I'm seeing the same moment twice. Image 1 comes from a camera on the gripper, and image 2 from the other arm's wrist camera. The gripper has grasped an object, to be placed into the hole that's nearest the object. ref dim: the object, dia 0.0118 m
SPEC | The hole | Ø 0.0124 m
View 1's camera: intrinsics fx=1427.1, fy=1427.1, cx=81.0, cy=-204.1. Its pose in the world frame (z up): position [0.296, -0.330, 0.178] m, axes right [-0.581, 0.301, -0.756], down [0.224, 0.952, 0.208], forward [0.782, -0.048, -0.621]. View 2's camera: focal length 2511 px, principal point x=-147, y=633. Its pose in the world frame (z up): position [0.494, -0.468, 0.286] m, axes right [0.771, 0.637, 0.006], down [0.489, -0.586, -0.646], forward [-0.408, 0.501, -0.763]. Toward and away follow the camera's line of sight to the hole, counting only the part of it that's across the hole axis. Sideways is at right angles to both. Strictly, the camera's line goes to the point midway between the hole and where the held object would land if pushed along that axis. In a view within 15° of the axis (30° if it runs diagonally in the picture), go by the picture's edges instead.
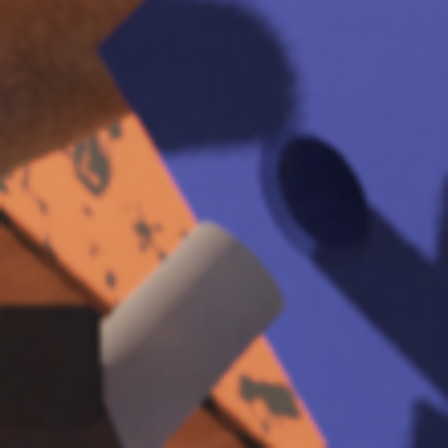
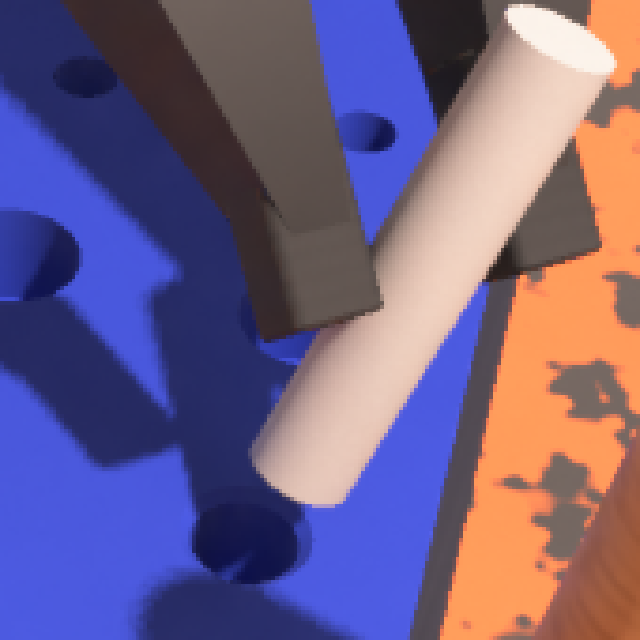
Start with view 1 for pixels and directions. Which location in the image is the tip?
x=239, y=268

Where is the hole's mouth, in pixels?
x=313, y=198

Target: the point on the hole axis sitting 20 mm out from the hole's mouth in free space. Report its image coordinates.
x=175, y=278

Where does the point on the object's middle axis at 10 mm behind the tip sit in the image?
x=173, y=339

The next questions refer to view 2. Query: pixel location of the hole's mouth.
x=246, y=534

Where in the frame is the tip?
x=299, y=471

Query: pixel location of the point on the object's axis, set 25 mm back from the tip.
x=407, y=291

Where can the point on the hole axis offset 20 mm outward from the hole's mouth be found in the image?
x=269, y=408

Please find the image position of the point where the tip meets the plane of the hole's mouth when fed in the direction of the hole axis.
x=287, y=529

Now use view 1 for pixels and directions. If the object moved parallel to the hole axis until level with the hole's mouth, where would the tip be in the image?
x=302, y=230

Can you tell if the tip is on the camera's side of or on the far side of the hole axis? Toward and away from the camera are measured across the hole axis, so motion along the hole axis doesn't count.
Far side

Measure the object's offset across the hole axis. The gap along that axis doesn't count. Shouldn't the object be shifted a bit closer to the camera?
Yes

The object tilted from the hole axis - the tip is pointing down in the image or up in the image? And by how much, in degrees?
15 degrees up

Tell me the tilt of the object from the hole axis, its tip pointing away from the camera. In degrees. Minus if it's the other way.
-16

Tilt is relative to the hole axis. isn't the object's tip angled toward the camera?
yes
